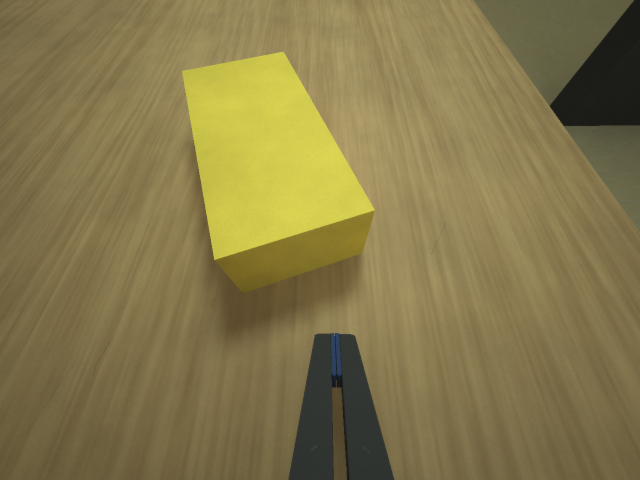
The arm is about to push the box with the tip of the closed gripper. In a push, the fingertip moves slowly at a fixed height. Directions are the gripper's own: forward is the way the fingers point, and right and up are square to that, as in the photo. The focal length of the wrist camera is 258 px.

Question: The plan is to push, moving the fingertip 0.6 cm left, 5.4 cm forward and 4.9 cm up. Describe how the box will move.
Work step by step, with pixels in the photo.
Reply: The push goes from (334, 338) to (323, 203).
In the photo, it goes mostly up.
The center of mass is at (266, 155). Projected to the push's height, it's at (267, 160).
The push's line passes right of the center of mass.
Pushing up, right of the center of mass, turns it counterclockwise.
Answer: It slides, and turns counterclockwise by about 10° (seen from above).
